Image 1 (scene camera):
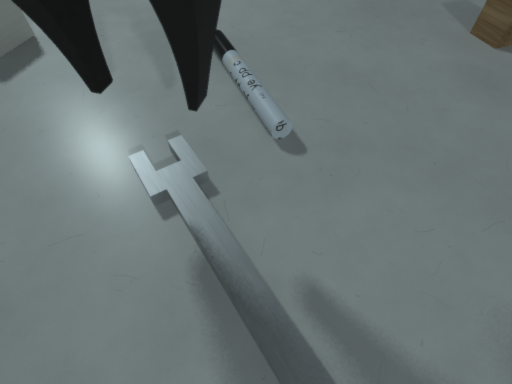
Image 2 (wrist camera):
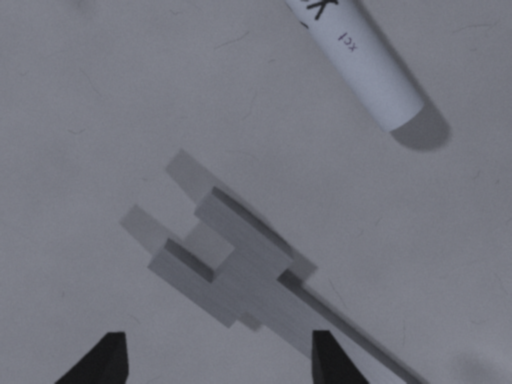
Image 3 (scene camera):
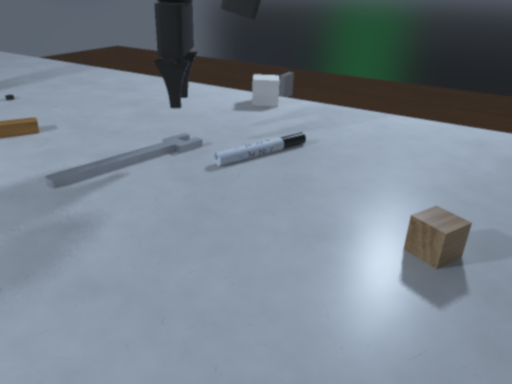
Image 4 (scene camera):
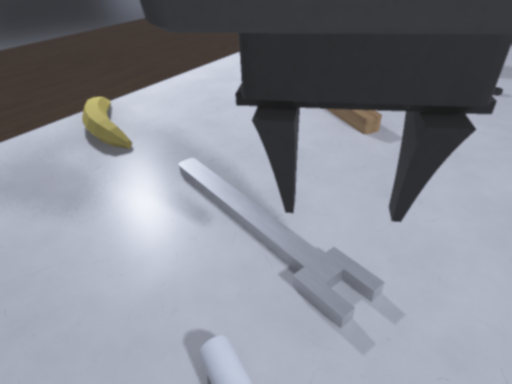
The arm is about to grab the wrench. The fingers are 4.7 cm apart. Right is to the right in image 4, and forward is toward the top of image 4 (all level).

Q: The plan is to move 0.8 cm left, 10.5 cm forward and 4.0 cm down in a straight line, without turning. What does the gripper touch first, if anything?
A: Nothing
